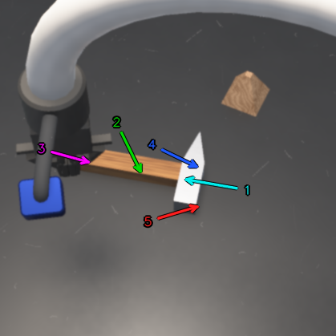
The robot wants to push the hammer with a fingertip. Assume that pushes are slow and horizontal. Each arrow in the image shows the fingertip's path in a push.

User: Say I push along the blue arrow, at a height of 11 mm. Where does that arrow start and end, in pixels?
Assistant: From (162, 149) to (196, 166)

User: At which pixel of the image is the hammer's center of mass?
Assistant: (184, 177)

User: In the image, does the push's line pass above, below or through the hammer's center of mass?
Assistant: Above it

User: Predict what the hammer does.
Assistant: It slides, and turns clockwise by about 25° (seen from above).
